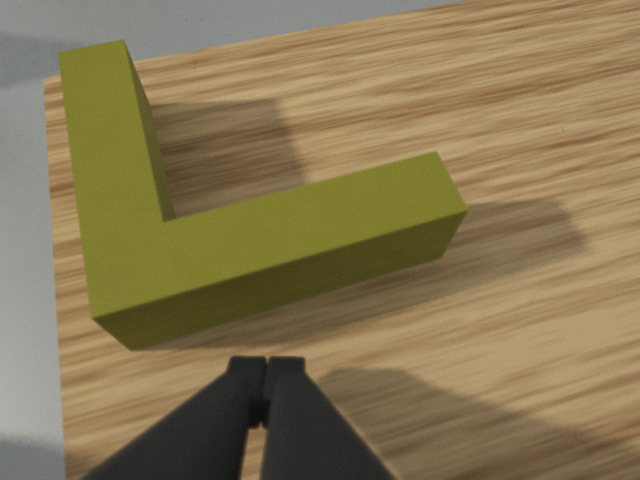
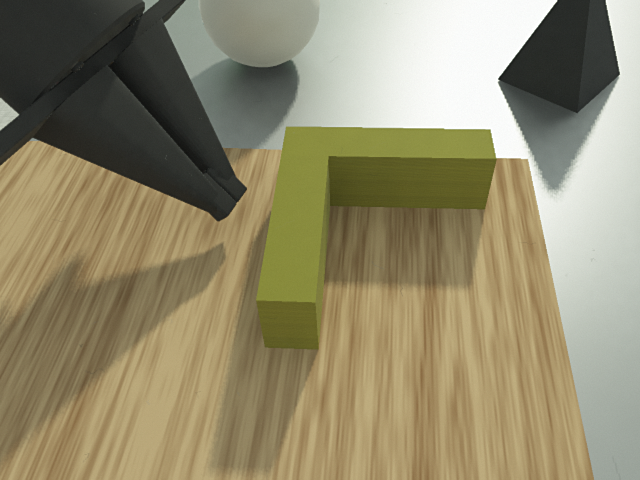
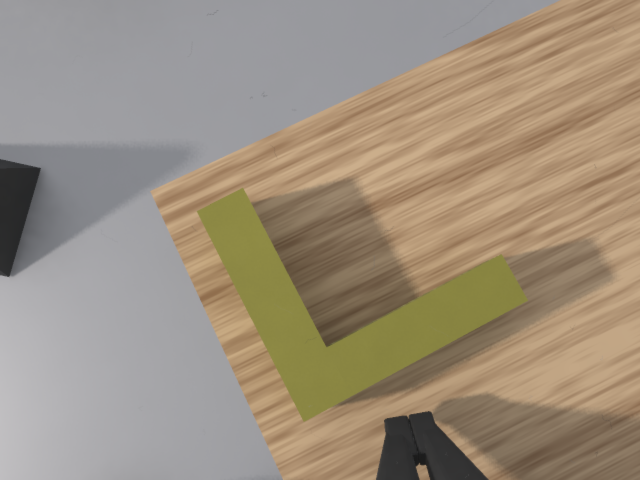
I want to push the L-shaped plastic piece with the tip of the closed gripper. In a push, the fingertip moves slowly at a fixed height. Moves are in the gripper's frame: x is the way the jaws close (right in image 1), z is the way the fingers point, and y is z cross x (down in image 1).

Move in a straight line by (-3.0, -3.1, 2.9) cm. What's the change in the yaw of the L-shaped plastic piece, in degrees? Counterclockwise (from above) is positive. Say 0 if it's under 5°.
-21

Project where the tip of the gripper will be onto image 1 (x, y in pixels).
(171, 219)

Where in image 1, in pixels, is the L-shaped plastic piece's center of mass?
(212, 211)

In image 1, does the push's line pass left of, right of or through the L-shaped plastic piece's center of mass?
Left of it

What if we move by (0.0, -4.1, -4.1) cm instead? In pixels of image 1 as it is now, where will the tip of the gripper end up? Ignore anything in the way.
(240, 265)
